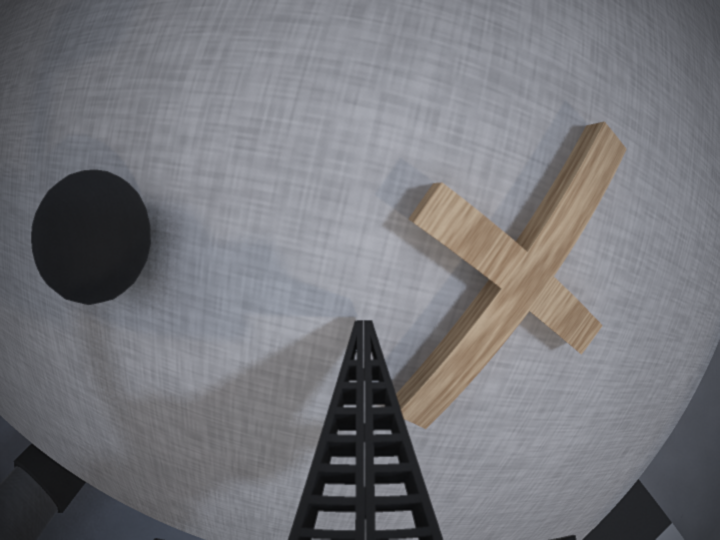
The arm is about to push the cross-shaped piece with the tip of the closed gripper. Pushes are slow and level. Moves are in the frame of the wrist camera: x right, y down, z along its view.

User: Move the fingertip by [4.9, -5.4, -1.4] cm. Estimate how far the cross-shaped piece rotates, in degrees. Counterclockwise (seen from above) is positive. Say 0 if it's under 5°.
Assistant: -25

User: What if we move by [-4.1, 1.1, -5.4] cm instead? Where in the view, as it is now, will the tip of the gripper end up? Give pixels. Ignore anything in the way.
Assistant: [208, 397]

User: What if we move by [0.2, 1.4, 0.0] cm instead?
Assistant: [368, 358]

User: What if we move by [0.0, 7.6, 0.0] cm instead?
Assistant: [363, 482]

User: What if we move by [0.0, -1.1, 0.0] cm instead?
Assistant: [363, 297]
